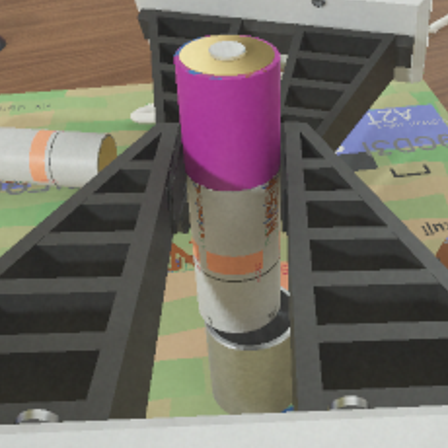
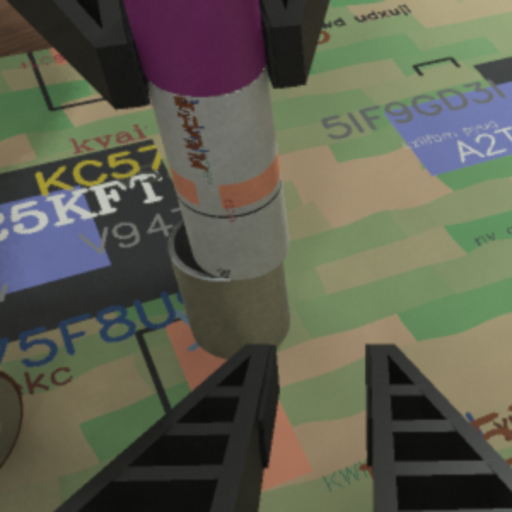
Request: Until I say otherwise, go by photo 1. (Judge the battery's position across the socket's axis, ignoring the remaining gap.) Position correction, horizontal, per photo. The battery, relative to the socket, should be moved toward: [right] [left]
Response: Right
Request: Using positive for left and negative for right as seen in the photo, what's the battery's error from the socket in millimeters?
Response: +3.1 mm
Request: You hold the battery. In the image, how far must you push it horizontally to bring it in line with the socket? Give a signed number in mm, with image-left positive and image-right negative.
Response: -3.1 mm
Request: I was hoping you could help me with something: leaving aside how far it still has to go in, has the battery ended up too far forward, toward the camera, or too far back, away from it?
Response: back
